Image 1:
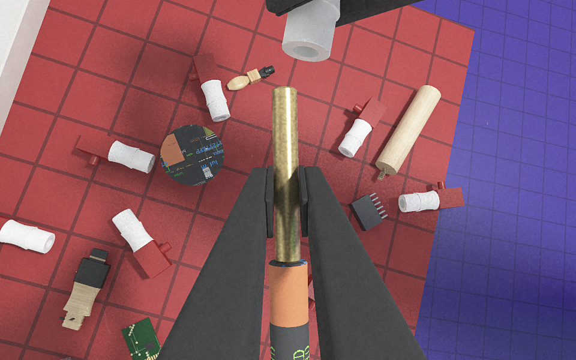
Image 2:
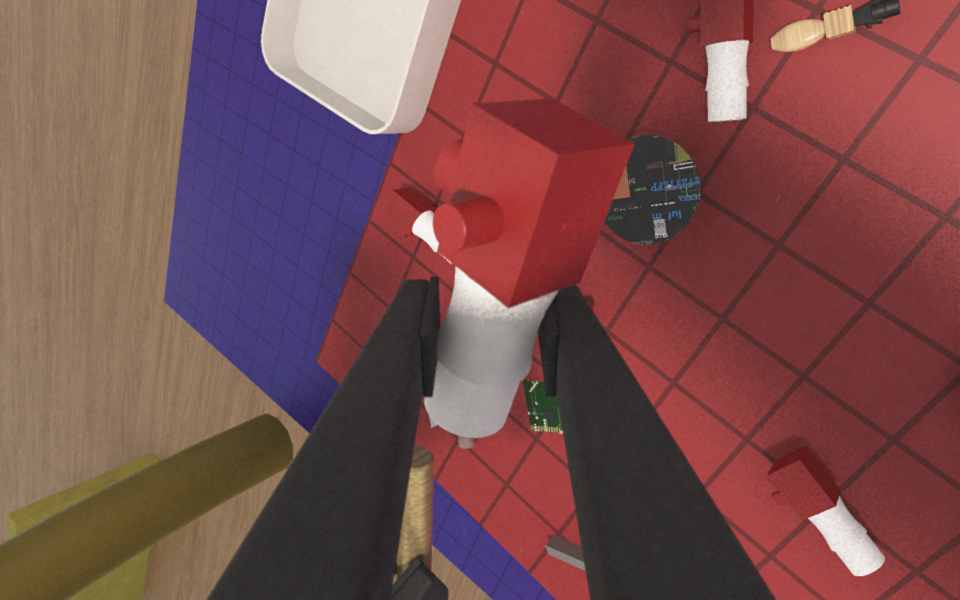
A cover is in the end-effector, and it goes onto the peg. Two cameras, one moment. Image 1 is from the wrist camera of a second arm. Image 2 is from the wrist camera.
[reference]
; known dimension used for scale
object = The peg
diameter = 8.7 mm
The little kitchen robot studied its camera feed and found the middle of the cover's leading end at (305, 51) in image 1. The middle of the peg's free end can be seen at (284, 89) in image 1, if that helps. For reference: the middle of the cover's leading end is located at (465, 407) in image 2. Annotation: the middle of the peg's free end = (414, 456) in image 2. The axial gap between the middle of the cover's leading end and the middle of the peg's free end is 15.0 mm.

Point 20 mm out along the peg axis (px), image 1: (282, 30)
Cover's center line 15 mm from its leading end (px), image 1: (312, 12)
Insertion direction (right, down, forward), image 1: [0.02, 1.00, 0.00]
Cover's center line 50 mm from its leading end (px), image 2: (531, 195)
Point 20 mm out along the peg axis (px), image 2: (414, 383)
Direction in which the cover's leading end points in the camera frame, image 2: [-0.24, 0.80, 0.55]
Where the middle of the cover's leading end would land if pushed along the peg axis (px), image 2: (462, 461)
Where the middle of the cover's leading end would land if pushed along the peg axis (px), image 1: (306, 93)

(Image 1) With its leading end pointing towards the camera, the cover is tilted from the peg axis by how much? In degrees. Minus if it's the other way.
4

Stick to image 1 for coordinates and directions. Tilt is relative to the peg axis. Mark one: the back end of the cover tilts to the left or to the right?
right

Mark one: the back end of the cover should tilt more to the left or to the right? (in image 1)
left

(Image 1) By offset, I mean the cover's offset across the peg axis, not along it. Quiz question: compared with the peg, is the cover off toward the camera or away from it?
Away from it

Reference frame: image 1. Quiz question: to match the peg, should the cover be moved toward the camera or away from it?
Toward it
